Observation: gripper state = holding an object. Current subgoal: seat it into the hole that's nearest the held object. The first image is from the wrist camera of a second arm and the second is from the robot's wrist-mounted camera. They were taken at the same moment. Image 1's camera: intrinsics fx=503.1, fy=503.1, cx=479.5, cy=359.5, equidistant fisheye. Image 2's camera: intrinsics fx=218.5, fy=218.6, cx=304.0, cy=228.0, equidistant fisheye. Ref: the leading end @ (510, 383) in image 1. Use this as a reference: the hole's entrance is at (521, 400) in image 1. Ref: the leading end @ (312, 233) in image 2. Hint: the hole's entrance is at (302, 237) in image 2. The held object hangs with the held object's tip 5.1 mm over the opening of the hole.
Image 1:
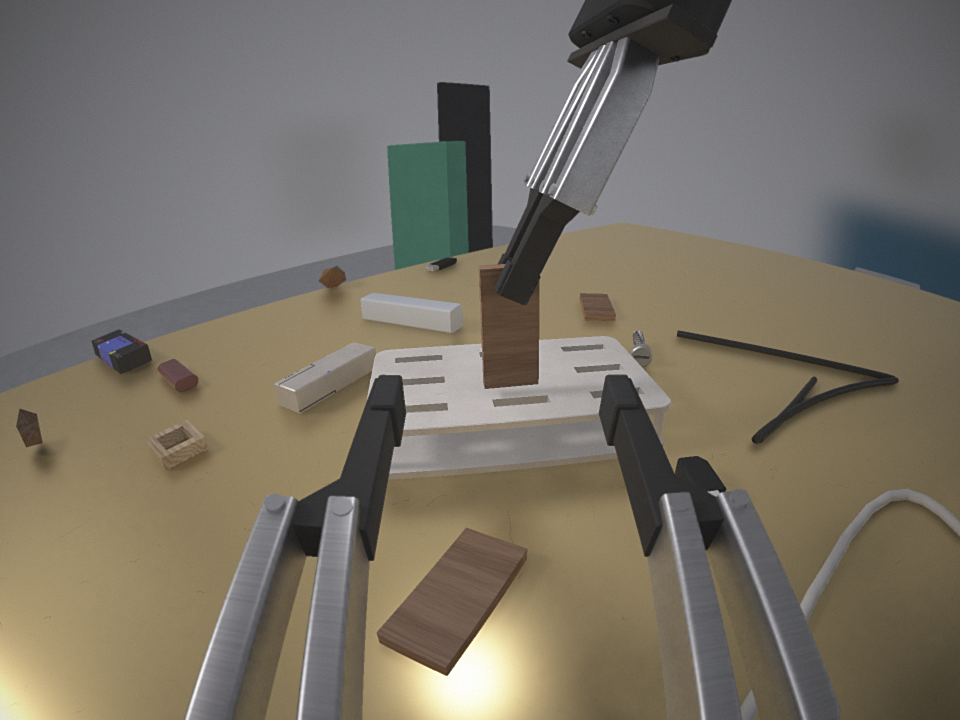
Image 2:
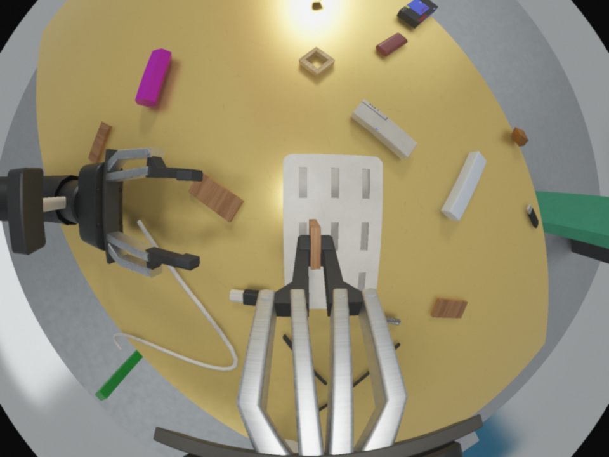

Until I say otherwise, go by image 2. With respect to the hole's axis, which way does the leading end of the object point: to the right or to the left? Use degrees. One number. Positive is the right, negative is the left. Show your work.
Leading end at (312, 233)
50 mm back along its center line: (315, 246)
If it were straight, that would be at (316, 247)
The difference has a component of 1.0 px to the left
At about 1.58 px/mm, that's 1.0 / 1.58 = 0.6 mm
Its back end leans asin(0.6 / 50) = 1° that way, so its leading end points to the right
Final answer: 1

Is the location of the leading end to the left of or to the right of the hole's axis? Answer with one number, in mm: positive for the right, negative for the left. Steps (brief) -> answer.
Leading end at (312, 233), hole at (302, 237)
Gap along the axis ≈ 5.1 mm
Pushed straight in, it lands at (312, 232)
Its miss has a component of 9.2 px to the right
Scale that way ≈ 1.14 px/mm
Offset = 9.2 / 1.14 = 8.1 mm
Final answer: 8.1

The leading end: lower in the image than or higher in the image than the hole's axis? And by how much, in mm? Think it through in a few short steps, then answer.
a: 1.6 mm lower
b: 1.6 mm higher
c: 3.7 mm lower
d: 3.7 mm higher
Leading end at (312, 233), hole at (302, 237)
Gap along the axis ≈ 5.1 mm
Pushed straight in, it lands at (312, 232)
Its miss has a component of 4.1 px toward the top of the picture
Scale that way ≈ 1.12 px/mm
Offset = 4.1 / 1.12 = 3.7 mm
Final answer: d
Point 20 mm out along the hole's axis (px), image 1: (522, 361)
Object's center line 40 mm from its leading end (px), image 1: (509, 303)
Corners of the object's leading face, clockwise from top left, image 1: (483, 383), (535, 378), (538, 384), (484, 389)
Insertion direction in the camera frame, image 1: [0.02, 0.91, 0.41]
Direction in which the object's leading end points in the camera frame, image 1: [0.04, 0.90, 0.43]
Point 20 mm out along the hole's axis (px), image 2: (303, 241)
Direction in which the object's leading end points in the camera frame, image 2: [0.00, -0.13, 0.99]
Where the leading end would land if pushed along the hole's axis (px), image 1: (510, 393)
